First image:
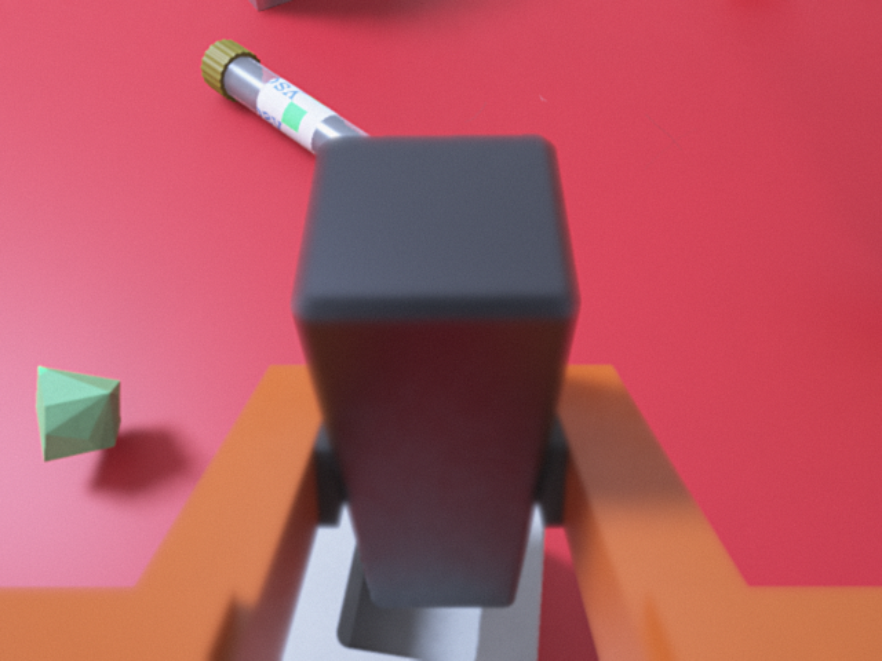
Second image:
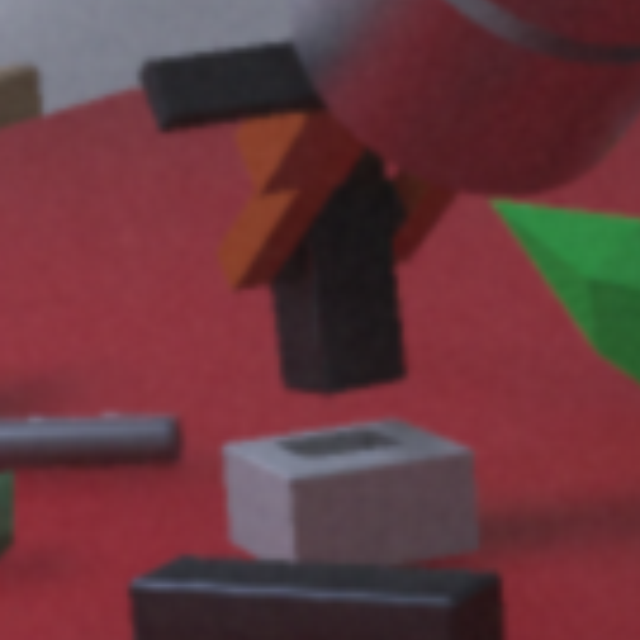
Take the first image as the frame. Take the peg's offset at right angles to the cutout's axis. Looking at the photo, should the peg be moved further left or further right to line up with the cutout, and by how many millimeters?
Further left, 4.7 mm
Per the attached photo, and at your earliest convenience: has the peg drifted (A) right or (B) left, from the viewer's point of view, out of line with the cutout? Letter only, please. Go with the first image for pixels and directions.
A
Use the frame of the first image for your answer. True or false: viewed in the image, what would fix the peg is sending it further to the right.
False
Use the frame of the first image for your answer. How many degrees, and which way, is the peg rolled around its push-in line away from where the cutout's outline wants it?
8° counterclockwise.
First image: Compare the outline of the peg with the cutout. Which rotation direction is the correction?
Clockwise
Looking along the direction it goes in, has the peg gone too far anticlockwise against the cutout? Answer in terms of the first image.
Yes
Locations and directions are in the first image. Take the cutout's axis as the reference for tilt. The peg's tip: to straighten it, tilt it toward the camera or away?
Away, by 4°.
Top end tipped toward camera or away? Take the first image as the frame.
away
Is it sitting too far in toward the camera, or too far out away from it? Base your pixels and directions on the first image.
Too far out away from it
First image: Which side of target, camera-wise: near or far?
Far.
